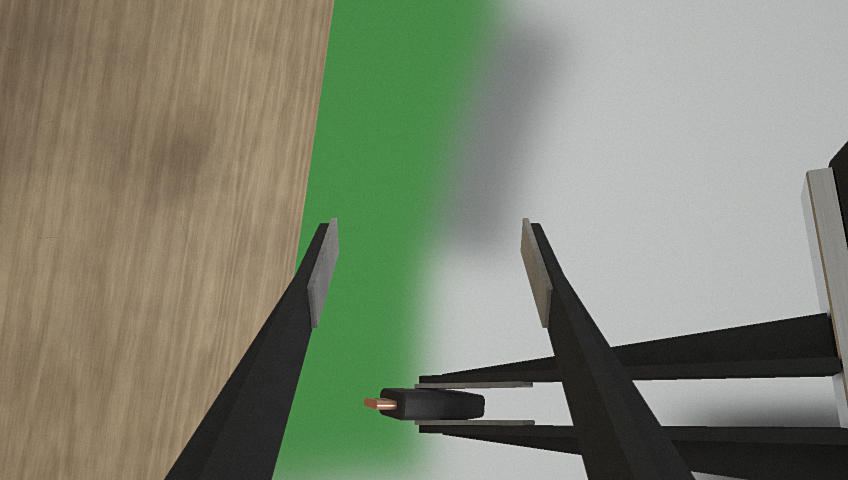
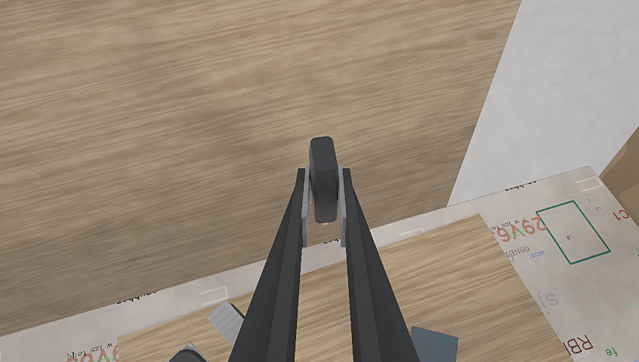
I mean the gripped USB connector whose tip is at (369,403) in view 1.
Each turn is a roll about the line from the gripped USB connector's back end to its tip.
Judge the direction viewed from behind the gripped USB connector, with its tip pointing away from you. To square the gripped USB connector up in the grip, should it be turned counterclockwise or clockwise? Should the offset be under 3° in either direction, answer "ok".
Clockwise

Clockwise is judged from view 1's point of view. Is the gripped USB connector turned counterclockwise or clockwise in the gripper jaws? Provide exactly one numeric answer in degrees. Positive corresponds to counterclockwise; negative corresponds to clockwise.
-8

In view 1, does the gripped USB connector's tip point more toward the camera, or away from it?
Toward

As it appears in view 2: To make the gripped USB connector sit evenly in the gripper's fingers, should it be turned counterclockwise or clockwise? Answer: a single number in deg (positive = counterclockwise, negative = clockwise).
-8

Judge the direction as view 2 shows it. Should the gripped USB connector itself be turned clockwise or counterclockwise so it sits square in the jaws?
Clockwise
